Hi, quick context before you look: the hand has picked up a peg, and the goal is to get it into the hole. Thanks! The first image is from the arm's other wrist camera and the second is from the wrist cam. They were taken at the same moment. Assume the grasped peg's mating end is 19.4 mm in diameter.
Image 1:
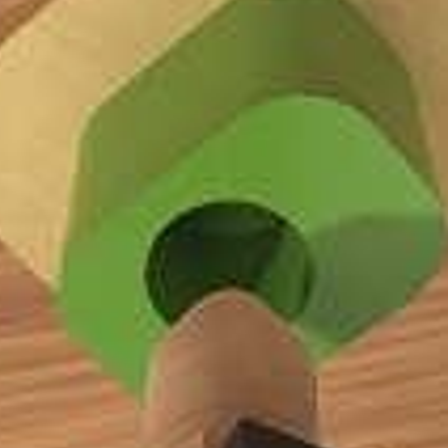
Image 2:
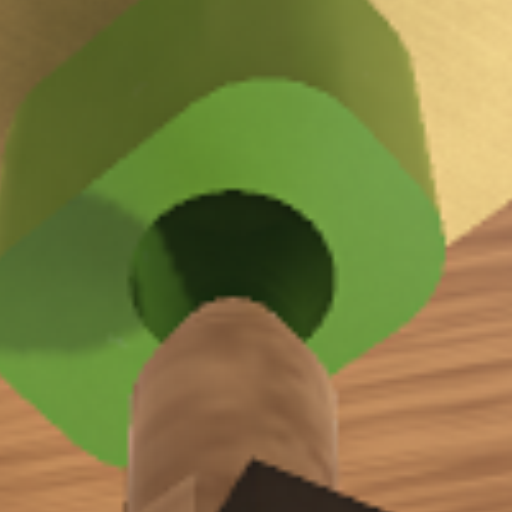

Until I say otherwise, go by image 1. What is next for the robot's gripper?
It's lined up and straight, so slide it straight in.
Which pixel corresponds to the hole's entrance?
(229, 276)
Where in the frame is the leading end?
(230, 326)
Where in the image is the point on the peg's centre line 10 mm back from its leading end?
(231, 372)
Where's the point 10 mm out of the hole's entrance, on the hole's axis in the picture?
(230, 318)
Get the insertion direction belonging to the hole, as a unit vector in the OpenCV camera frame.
[-0.01, -0.57, 0.82]
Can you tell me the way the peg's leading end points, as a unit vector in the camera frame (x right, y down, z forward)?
[-0.01, -0.57, 0.82]
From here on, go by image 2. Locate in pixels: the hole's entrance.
(232, 281)
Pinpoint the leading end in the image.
(232, 342)
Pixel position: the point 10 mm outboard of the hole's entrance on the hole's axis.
(232, 333)
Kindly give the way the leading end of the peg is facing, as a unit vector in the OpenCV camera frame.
[0.00, -0.58, 0.82]
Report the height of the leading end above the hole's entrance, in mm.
11.7
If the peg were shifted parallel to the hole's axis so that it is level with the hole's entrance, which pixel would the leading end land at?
(232, 281)
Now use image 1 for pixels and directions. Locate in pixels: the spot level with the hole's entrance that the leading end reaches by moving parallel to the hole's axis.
(229, 276)
